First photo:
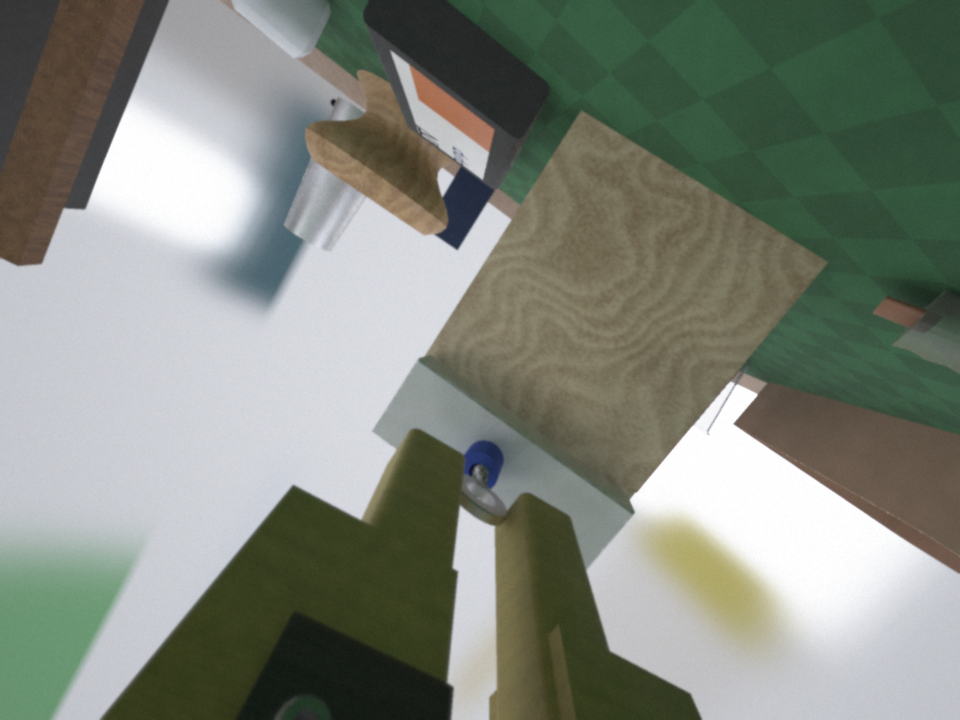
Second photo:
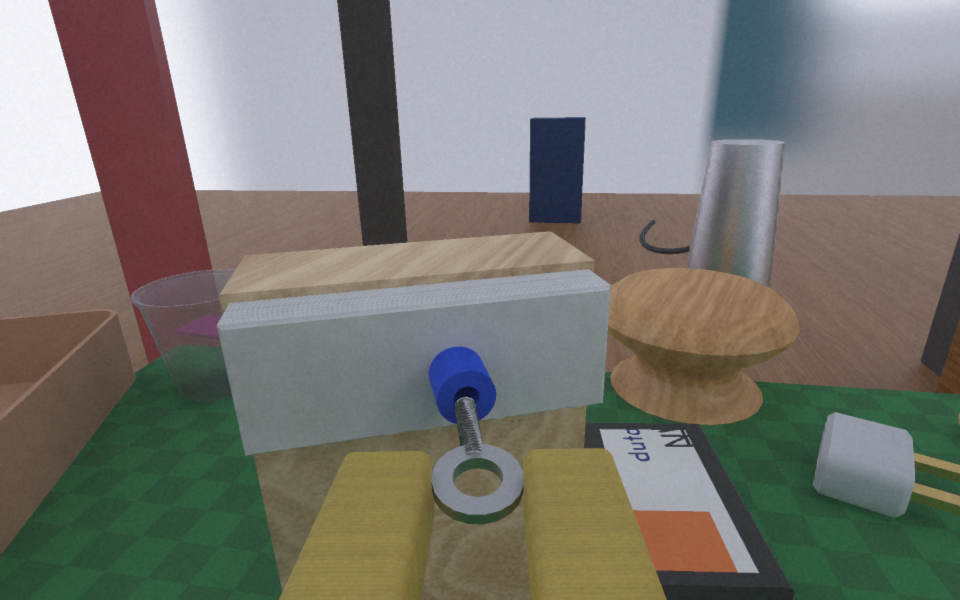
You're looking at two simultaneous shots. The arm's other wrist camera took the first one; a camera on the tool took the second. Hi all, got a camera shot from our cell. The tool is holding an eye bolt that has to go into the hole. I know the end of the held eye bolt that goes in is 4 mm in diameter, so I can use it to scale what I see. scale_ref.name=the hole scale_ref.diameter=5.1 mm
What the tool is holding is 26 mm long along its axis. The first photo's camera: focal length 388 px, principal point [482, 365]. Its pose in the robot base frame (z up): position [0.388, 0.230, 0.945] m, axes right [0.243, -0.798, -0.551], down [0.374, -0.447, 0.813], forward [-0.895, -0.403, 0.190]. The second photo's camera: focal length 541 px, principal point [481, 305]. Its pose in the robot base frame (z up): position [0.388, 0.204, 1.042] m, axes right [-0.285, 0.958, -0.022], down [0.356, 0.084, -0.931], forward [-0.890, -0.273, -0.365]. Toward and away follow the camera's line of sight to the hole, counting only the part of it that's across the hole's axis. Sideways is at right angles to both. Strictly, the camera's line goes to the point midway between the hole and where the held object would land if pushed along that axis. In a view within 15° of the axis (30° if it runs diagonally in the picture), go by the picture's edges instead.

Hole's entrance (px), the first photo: [477, 472]
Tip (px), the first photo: [480, 471]
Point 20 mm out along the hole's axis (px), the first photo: [460, 506]
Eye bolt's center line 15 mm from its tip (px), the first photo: [478, 491]
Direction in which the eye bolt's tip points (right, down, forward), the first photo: [0.02, -0.04, 1.00]
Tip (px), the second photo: [464, 404]
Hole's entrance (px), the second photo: [466, 398]
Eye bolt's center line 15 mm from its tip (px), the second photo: [474, 463]
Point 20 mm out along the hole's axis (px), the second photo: [492, 464]
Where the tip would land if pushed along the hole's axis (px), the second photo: [464, 403]
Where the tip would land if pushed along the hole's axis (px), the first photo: [481, 470]

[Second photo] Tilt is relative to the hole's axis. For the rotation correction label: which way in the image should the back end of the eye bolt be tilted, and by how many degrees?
Right, 7°

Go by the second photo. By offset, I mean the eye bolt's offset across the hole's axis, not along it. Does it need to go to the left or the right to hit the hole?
right

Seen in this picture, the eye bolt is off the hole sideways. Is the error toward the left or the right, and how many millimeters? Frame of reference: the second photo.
Toward the left, 0.7 mm

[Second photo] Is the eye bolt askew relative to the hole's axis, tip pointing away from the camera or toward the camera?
Toward

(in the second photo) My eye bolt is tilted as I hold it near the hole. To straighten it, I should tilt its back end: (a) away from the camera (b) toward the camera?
b

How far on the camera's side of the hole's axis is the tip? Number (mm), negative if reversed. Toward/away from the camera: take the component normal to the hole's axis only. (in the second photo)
-0.8

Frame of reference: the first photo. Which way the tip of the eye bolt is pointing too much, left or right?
It points too much to the left.

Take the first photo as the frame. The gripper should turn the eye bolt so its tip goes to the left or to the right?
So the tip goes to the right.

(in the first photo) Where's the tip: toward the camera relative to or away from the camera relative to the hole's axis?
Toward
